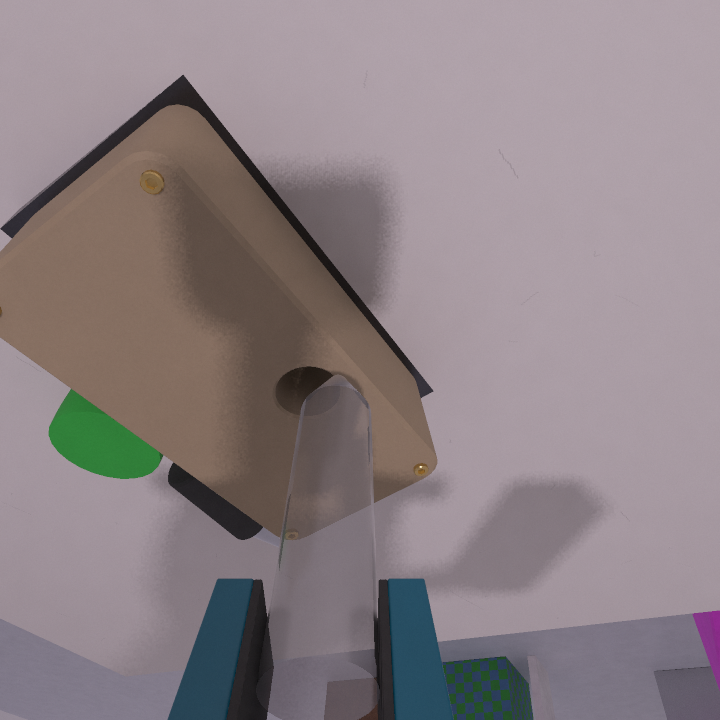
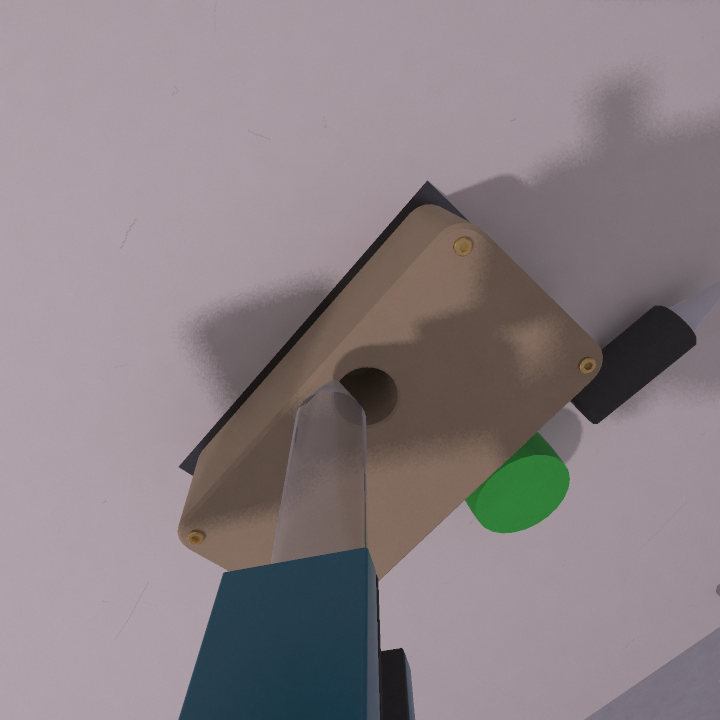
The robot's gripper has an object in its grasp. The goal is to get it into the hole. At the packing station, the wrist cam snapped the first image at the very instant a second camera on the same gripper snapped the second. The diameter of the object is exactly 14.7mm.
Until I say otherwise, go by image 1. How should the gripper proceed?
Tilt the object's rear end 5.4° to the right and 7.9° further from the camera, pivoting on its tip. Move the object 7 mm to the left and 6 mm further from the camera. Then slide it straight in.
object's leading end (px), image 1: (338, 381)
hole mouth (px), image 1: (308, 393)
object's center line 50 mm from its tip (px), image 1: (326, 559)
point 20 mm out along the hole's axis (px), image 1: (310, 456)
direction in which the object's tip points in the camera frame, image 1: [0.00, -0.50, 0.87]
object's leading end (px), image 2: (333, 386)
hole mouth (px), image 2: (366, 398)
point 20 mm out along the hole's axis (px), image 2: (377, 441)
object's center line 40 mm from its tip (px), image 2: (323, 516)
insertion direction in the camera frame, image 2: [-0.11, -0.38, 0.92]
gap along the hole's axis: 4 mm
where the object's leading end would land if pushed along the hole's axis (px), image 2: (332, 379)
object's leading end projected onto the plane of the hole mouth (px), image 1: (337, 371)
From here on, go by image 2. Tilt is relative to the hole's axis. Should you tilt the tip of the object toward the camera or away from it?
away
